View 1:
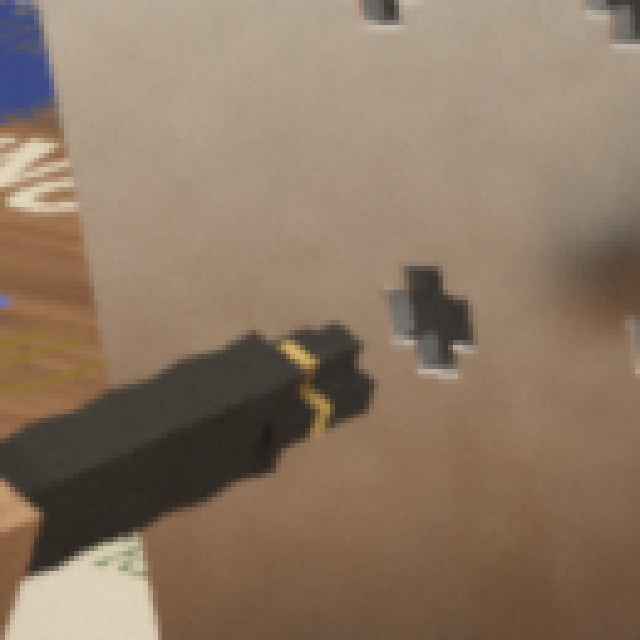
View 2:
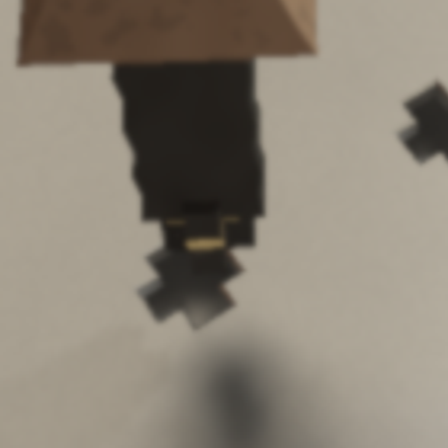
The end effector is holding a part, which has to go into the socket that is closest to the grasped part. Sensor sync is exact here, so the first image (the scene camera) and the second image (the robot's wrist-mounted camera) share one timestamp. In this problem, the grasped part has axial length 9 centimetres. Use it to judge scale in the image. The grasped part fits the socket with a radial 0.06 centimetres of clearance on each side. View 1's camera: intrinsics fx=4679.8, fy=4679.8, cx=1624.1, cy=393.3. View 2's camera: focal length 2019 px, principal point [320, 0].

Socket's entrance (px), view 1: [428, 320]
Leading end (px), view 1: [339, 368]
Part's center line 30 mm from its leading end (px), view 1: [57, 491]
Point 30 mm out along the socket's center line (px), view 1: [162, 435]
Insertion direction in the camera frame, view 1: [0.49, -0.31, 0.81]
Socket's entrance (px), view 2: [188, 278]
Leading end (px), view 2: [210, 235]
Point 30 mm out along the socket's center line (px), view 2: [160, 116]
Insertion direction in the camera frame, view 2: [0.02, 0.56, 0.83]
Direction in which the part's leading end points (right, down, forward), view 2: [0.02, 0.56, 0.83]
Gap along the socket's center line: 15 mm
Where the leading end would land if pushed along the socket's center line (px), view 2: [221, 307]
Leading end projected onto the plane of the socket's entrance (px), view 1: [464, 314]
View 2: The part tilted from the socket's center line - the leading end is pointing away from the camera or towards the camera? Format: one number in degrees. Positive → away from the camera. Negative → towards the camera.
0
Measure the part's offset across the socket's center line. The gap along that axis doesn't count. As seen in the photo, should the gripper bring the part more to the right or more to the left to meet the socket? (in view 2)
It should bring it more to the left.
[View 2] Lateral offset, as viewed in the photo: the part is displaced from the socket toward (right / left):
Right
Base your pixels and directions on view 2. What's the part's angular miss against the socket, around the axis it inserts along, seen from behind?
32 degrees clockwise
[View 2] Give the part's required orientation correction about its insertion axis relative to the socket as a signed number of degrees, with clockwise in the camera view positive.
-32°
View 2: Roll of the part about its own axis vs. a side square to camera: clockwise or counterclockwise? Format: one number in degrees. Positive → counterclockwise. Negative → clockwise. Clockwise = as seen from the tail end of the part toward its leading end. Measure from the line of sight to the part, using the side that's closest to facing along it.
-8
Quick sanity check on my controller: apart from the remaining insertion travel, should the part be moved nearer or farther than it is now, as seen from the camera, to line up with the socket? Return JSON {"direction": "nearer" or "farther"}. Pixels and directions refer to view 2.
{"direction": "farther"}
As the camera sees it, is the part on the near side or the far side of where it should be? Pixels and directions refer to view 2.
the near side
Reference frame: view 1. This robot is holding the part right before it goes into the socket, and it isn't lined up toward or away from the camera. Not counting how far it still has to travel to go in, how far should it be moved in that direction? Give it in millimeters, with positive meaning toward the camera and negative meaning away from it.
-4 mm
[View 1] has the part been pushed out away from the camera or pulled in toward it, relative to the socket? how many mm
pulled in toward the camera, 4 mm
